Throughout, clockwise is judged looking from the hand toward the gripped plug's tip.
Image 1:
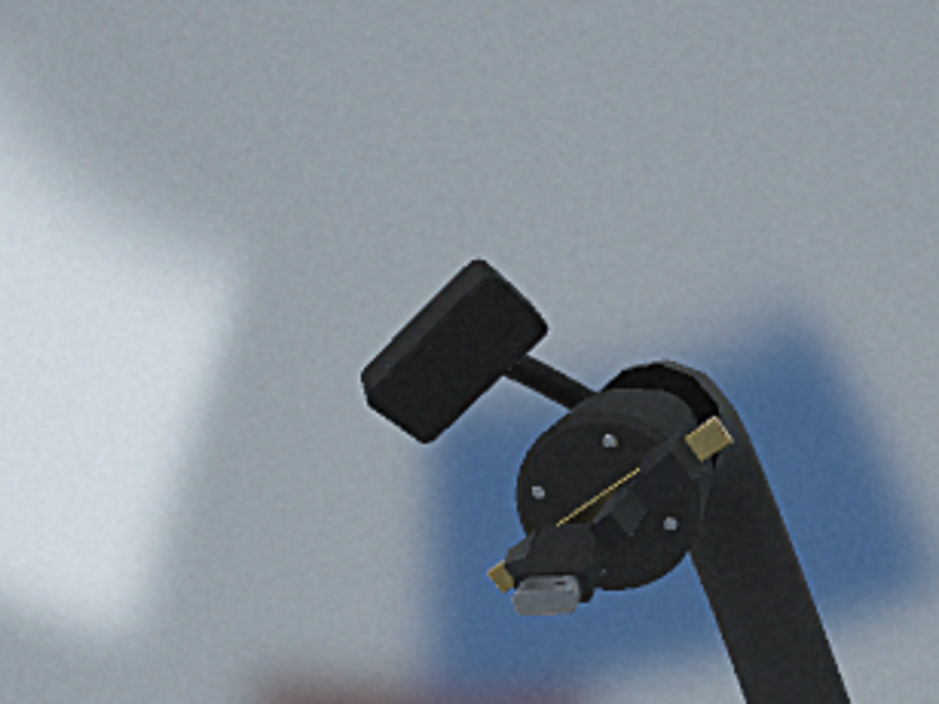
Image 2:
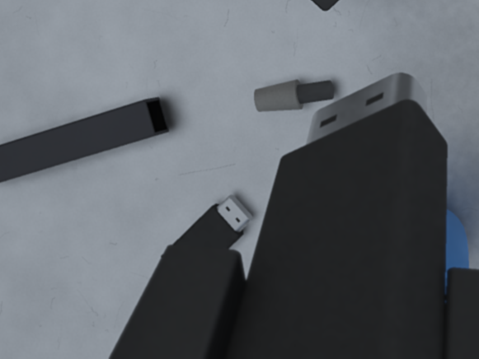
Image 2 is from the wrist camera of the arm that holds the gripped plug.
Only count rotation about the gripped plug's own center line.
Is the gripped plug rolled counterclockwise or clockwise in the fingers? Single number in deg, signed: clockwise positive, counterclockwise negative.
-30.8
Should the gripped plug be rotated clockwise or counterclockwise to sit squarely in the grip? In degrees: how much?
30.8° clockwise
